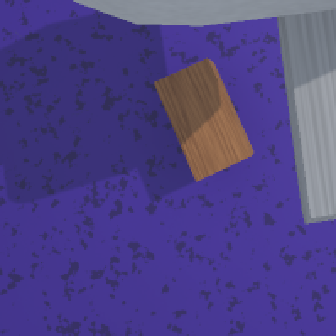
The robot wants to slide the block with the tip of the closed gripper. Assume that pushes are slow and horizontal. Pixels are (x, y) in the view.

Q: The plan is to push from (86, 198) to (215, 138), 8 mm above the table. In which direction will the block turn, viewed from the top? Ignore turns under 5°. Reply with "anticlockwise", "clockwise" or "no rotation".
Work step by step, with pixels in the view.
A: In the view, it goes mostly right.
The center of mass is at (205, 118).
The push's line passes below the center of mass.
Pushing right, below the center of mass, turns it counterclockwise.
Answer: anticlockwise
